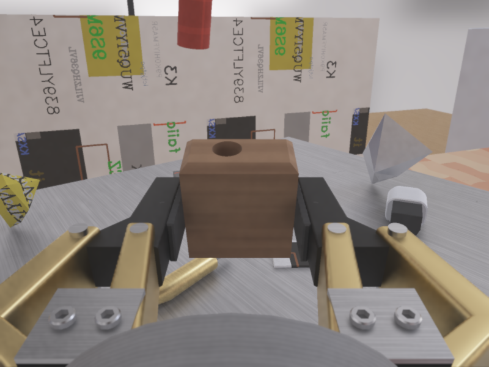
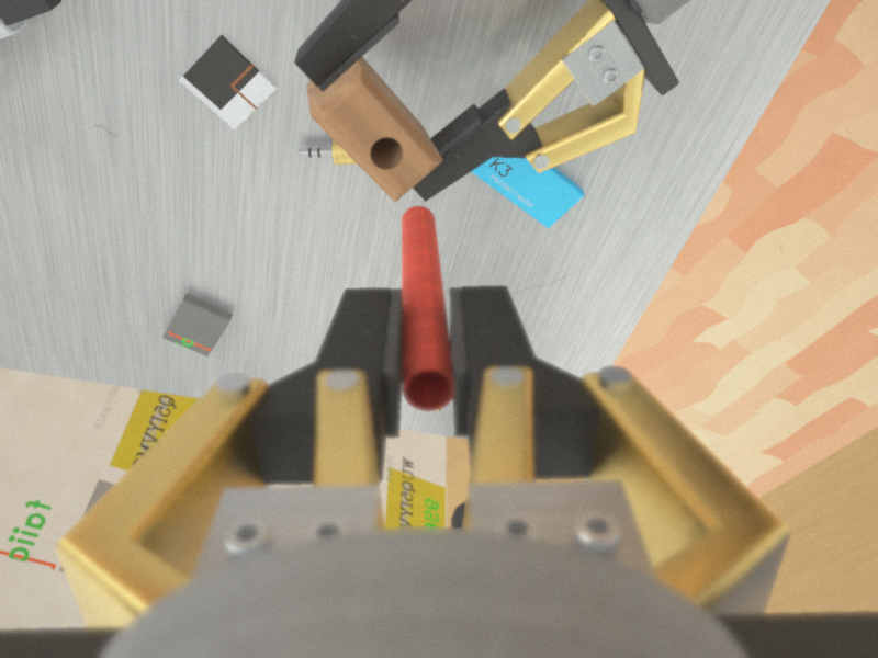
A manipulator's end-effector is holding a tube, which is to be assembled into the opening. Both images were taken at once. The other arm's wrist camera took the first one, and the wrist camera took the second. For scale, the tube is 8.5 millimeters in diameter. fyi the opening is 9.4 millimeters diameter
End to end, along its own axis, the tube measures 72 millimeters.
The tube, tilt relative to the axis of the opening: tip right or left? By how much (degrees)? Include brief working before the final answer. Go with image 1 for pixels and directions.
Tip at (193, 45)
10 mm back along its center line: (195, 4)
If it were straight, that would be at (190, 4)
The difference has a component of 5.1 px right
At about 3.98 px/mm, that's 5.1 / 3.98 = 1.3 mm
Its tail end leans asin(1.3 / 10) = 7° that way, so its tip points left
So: Left, 7°

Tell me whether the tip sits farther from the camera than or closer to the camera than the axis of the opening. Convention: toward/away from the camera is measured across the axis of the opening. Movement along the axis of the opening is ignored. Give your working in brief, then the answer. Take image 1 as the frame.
Image 1: tip at (193, 45), opening at (227, 148)
Image 2: tip at (418, 221), opening at (386, 153)
Let g be the gap along the axis, d the offset away from image 1's camera, and s the offset to the right in image 1
s ≈ -8.1 mm
In image 1 it looks 27.6 mm out along the axis: 0.86 g + 0.5 d + 0.02 s = 27.6
In image 2 it looks 1.2 mm across the axis (right is positive): -0.89 d - 0.45 s = 1.2
Solving: g = 30.7 mm, d = 2.7 mm
So: Farther

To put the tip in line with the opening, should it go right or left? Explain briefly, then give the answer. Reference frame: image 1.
Tip at (193, 45), opening at (227, 148)
Gap along the axis ≈ 30.5 mm
Pushed straight in, it lands at (200, 145)
Its miss has a component of 26.0 px left
Scale that way ≈ 3.22 px/mm
Offset = 26.0 / 3.22 = 8.1 mm
So: Right

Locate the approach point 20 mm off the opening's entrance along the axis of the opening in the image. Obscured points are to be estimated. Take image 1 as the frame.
(225, 86)

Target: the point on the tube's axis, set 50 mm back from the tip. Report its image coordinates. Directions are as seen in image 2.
(424, 322)

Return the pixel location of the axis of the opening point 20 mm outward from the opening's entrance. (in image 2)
(396, 179)

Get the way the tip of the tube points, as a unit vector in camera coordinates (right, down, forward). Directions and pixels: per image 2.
[-0.05, -0.51, 0.86]

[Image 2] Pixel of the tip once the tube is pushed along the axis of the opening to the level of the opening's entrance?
(400, 178)
